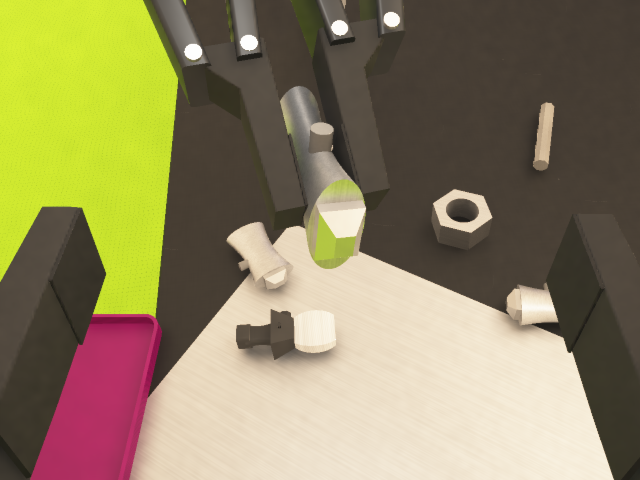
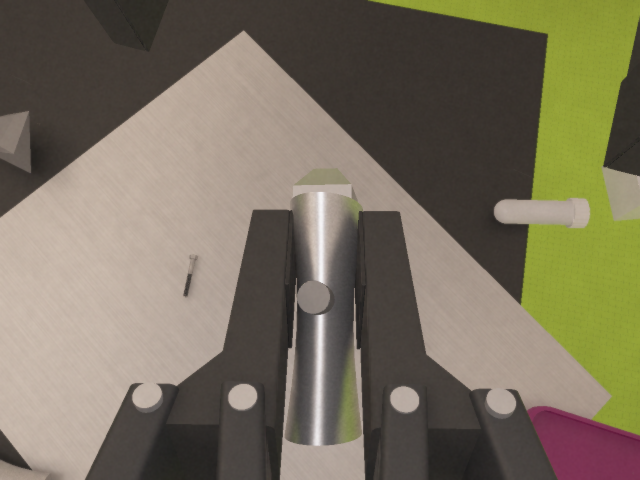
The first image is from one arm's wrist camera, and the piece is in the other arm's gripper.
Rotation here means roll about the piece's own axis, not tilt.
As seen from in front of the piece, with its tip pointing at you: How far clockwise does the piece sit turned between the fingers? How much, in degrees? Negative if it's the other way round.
8
